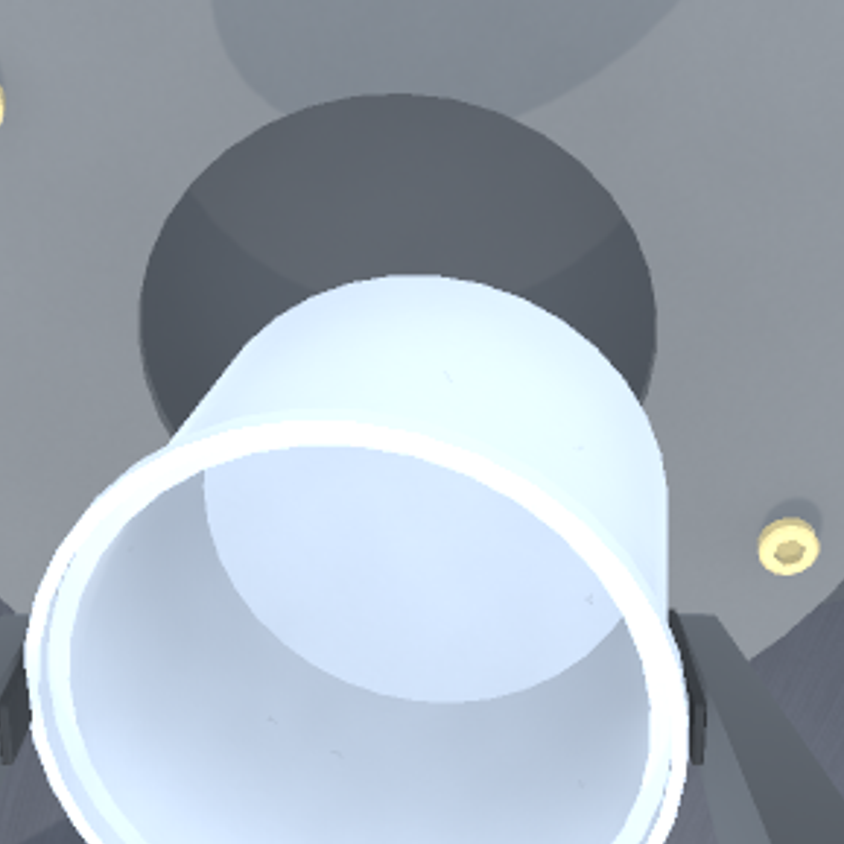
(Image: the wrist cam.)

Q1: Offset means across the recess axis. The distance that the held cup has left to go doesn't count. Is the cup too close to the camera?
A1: No.

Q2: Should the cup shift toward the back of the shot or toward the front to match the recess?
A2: Toward the front

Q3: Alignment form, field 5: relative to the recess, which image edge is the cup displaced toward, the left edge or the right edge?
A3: Right edge

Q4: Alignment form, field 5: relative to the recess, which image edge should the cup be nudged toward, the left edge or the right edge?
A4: Left edge

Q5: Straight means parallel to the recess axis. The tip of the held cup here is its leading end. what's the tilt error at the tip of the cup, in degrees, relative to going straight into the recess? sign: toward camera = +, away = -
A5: -6°

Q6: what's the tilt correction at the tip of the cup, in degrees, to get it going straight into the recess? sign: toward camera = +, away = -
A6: +6°

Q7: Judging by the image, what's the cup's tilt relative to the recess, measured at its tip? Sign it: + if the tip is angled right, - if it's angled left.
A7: 9°

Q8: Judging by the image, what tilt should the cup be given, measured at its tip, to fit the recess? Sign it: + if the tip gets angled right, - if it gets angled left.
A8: -9°
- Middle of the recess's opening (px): (398, 346)
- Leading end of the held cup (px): (427, 504)
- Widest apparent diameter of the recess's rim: 517 px
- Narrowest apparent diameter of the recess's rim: 463 px
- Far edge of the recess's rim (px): (396, 559)
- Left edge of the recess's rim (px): (139, 343)
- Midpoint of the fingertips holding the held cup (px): (360, 635)
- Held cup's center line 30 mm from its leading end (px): (359, 698)
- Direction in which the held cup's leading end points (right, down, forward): [0.16, -0.50, 0.85]
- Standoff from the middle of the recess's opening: 23.6 mm
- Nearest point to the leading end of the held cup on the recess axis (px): (394, 482)
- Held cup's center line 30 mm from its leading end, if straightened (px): (427, 738)
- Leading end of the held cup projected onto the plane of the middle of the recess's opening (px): (427, 367)
